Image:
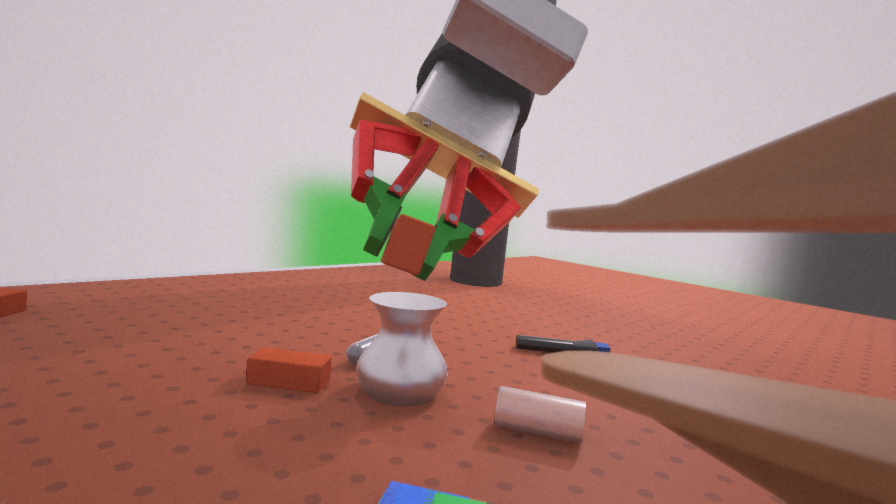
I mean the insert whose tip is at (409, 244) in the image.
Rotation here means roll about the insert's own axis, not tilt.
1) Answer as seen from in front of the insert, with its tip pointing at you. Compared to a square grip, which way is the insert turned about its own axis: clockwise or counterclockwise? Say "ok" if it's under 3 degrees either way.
Counterclockwise
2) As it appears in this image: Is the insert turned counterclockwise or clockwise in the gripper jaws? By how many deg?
7 degrees counterclockwise
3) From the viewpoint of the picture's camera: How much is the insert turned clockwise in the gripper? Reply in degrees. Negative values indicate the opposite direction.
-7
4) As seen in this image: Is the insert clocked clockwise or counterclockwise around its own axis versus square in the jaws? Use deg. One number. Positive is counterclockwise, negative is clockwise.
7
